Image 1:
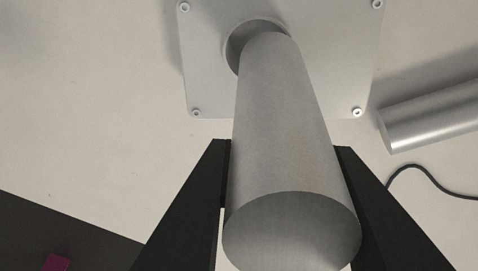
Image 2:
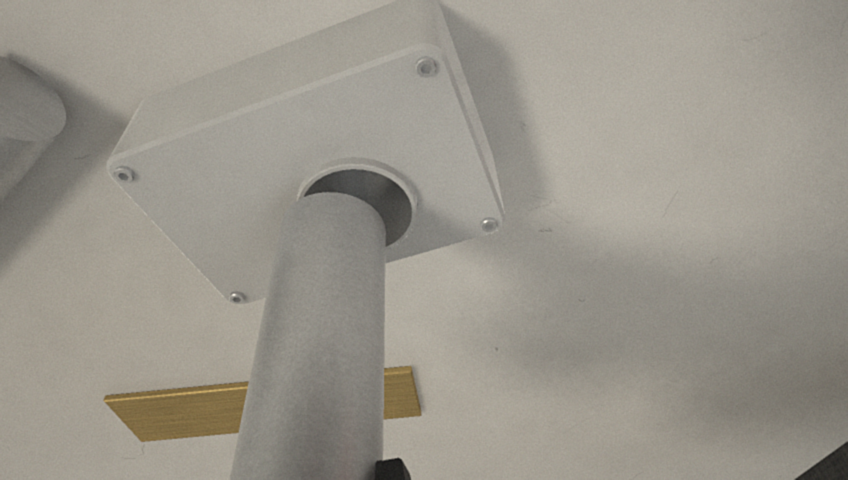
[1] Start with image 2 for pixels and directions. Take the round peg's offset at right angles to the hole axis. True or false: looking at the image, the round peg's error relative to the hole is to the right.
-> False
